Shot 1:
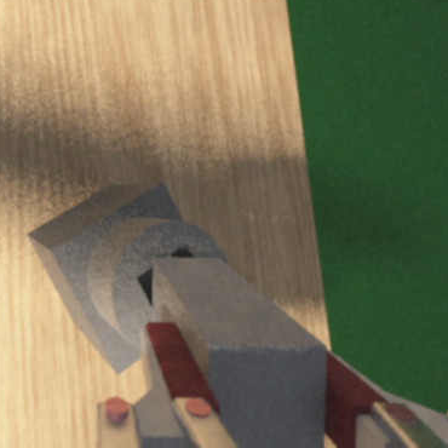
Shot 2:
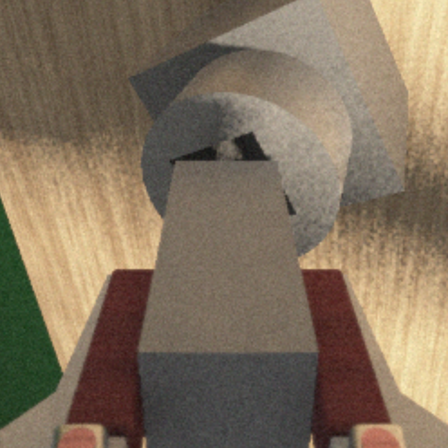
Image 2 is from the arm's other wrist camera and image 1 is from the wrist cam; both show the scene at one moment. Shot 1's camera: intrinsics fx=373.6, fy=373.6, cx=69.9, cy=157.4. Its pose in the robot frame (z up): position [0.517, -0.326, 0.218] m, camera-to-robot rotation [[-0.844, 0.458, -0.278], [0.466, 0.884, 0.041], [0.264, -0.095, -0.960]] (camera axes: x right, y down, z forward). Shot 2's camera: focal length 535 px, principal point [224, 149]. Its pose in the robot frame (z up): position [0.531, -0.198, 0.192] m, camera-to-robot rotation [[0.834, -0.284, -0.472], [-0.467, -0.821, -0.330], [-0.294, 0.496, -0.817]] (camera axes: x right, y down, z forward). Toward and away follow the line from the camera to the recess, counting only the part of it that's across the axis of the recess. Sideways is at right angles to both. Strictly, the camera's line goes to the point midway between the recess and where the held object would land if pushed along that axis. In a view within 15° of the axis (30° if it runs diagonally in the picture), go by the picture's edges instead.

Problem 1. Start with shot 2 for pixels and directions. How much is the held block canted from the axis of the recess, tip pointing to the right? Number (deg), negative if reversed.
-13
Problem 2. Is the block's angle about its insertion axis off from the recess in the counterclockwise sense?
No.
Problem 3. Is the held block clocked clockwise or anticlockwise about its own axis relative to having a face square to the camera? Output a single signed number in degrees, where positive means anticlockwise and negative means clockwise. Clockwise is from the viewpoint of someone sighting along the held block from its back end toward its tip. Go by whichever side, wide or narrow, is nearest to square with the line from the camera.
0
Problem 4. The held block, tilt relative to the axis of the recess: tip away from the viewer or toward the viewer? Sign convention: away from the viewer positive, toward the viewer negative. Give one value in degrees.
14
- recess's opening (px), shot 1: [177, 288]
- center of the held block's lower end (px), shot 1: [185, 289]
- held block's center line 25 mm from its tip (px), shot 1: [207, 320]
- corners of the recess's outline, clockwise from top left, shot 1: [136, 278], [186, 243], [215, 298], [166, 335]
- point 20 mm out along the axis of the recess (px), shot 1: [207, 302]
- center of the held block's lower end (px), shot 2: [226, 205]
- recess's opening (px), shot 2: [232, 187]
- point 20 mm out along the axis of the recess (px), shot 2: [208, 234]
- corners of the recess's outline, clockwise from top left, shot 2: [169, 160], [252, 131], [297, 214], [214, 235]
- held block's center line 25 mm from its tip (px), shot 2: [226, 263]
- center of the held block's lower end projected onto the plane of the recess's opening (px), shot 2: [233, 190]
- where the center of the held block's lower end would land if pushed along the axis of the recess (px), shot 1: [176, 285]
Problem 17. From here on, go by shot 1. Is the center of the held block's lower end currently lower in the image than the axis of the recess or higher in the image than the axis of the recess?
higher
